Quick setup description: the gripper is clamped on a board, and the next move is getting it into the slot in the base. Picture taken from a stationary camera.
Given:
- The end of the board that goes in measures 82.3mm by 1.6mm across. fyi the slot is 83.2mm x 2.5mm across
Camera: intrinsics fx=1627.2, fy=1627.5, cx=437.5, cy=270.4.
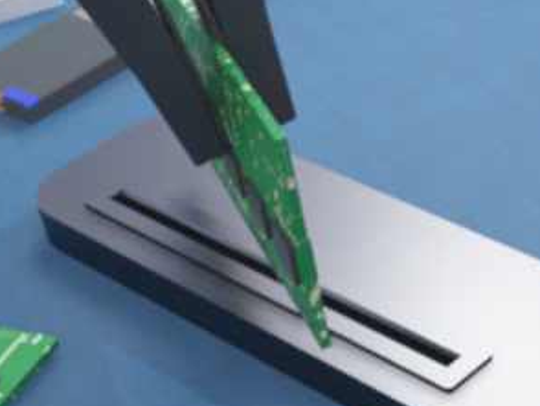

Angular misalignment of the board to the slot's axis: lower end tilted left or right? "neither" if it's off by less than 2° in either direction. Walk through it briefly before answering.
Lower end at (248, 219)
30 mm back along its center line: (210, 61)
If it were straight, that would be at (215, 63)
The difference has a component of 4.4 px left
At about 6.39 px/mm, that's 4.4 / 6.39 = 0.7 mm
Its rear end leans asin(0.7 / 30) = 1° that way, so its lower end points right
Final answer: neither

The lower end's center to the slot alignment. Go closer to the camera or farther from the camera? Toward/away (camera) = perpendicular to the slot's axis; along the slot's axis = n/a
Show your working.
Lower end at (248, 219), slot at (270, 270)
Gap along the axis ≈ 9.7 mm
Pushed straight in, it lands at (257, 265)
Its miss has a component of 7.4 px farther from the camera
Scale that way ≈ 3.38 px/mm
Offset = 7.4 / 3.38 = 2.2 mm
Final answer: closer

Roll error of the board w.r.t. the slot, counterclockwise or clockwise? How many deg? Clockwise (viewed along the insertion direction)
clockwise, 26°

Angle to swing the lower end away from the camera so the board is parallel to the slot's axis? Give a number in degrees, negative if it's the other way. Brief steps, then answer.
If it were straight, the board would be seen about 56° from end-on
It's seen about 58° from end-on
Its rear end leans 58 - 56 = 2° farther from the camera, so its lower end points closer to the camera
Final answer: 2
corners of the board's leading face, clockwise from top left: (184, 121), (192, 119), (327, 340), (317, 344)
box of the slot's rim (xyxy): [116, 193, 452, 361]
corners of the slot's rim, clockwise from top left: (116, 199), (126, 193), (452, 353), (441, 361)
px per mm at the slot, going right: 5.9
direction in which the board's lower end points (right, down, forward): [0.13, 0.81, 0.57]
